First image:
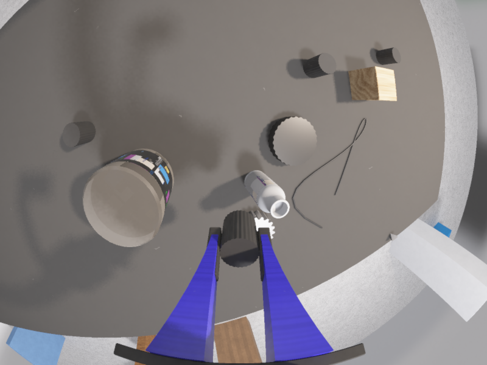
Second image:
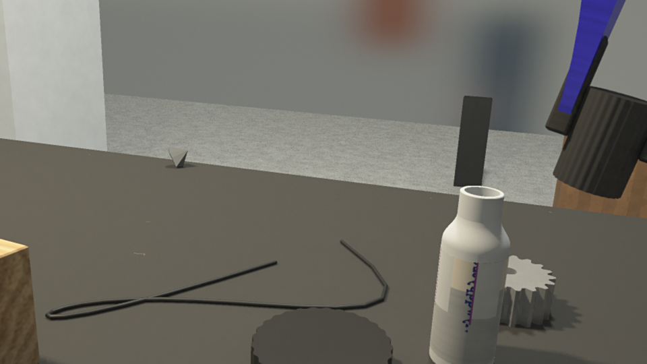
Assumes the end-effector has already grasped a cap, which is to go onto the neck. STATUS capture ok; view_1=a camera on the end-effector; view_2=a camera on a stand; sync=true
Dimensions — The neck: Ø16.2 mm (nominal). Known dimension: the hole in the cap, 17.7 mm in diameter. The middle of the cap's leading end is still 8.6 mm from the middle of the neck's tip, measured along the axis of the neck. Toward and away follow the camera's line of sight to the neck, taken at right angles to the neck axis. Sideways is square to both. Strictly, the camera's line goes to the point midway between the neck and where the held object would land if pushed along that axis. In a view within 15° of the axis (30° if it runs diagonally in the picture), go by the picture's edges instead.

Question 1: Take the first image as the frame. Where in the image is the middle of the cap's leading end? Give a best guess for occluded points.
[239, 224]

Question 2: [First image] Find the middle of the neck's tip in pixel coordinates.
[280, 209]

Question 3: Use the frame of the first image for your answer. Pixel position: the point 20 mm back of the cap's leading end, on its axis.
[239, 241]

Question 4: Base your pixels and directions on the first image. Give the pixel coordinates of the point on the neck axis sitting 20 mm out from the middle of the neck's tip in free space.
[291, 221]

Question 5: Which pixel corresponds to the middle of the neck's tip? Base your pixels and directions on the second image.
[482, 191]

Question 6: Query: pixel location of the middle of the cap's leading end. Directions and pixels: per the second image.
[586, 184]

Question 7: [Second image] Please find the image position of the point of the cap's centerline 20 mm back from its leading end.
[609, 130]

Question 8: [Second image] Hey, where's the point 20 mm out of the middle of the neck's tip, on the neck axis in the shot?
[488, 139]

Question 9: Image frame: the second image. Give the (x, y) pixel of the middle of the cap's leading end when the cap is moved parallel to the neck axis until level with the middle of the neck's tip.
[581, 208]

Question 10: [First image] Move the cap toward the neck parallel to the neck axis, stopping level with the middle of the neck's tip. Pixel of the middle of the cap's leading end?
[237, 218]

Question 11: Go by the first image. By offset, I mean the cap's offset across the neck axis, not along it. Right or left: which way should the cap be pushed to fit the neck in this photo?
It should be pushed to the right.

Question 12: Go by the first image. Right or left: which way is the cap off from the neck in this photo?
It's off to the left.

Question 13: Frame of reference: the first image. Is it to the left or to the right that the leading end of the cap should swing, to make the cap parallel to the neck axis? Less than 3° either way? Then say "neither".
left

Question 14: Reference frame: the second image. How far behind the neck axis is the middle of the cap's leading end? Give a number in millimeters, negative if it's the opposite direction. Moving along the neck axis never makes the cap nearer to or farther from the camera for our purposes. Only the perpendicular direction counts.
-2.8

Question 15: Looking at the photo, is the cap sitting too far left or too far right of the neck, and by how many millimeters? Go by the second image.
Too far right, 34.5 mm

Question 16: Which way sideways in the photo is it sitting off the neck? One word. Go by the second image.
right
